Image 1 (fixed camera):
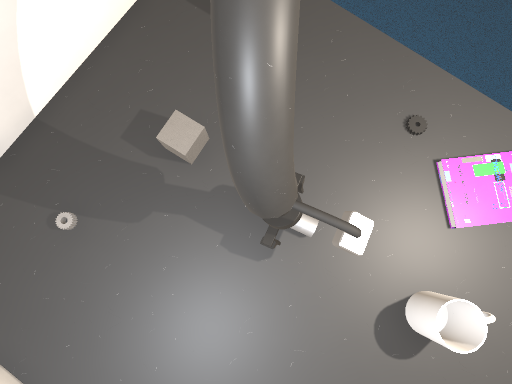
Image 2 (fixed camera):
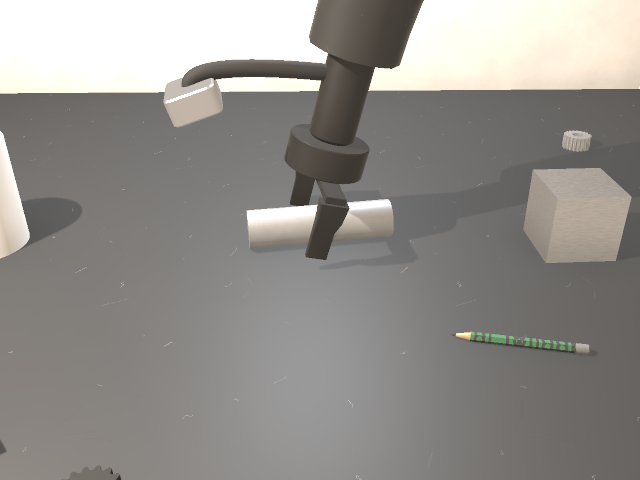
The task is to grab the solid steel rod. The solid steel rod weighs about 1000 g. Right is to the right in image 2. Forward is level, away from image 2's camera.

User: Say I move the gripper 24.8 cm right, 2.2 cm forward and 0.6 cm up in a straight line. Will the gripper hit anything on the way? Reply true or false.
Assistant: true
